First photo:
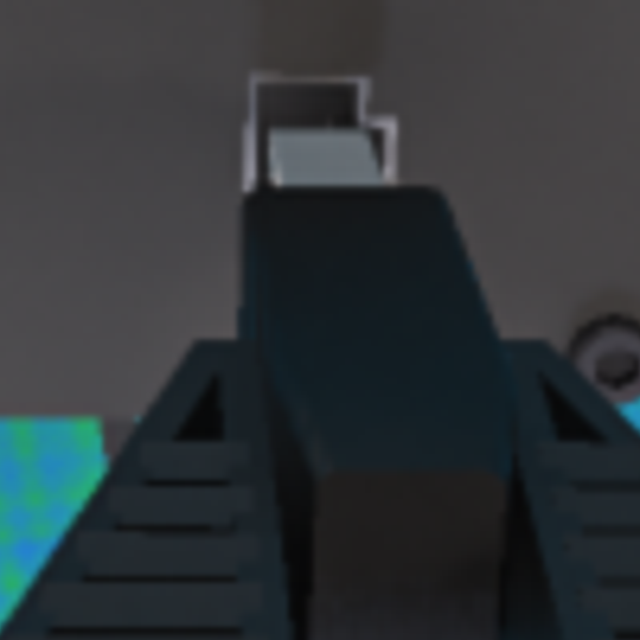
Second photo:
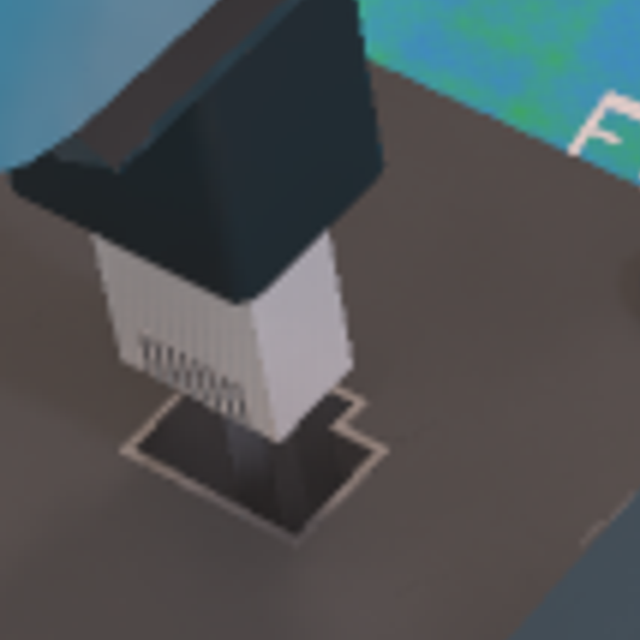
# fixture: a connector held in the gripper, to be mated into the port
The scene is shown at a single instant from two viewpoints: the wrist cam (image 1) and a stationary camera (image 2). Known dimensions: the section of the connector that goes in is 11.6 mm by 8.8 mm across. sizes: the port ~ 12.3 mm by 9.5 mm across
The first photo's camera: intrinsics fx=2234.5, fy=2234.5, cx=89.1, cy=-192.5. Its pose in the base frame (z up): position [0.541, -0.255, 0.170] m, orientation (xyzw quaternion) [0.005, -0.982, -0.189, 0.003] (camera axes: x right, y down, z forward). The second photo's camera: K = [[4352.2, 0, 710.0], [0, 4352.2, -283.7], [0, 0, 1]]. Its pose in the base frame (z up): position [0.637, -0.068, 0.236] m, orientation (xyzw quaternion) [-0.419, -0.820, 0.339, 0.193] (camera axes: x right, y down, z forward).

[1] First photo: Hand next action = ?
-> It's lined up and straight, so guide it straight in.
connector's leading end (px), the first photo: [315, 208]
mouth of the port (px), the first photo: [305, 162]
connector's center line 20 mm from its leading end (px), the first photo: [349, 349]
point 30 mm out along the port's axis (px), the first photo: [355, 368]
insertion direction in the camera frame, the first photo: [-0.01, -0.25, 0.97]
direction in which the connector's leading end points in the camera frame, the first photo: [-0.01, -0.25, 0.97]
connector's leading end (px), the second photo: [237, 365]
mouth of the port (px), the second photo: [253, 450]
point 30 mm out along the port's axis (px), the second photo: [176, 81]
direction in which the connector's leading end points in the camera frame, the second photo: [0.07, 0.76, 0.64]
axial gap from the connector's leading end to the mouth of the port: 7.4 mm
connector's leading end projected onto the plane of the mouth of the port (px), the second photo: [255, 451]
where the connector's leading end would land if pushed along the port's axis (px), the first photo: [304, 164]
